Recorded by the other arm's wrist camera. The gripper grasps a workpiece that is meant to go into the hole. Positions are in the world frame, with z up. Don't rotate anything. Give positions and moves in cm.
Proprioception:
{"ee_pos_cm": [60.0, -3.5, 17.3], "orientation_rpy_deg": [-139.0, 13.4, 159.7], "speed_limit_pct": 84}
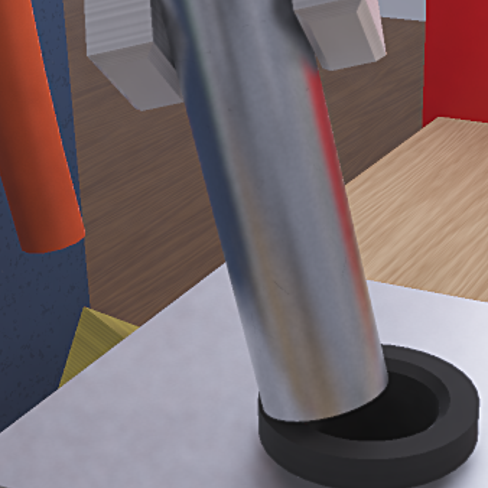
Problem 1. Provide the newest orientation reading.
[-139.0, 13.4, 159.7]
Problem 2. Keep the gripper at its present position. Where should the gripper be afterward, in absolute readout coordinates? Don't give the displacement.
[60.0, -3.5, 17.3]
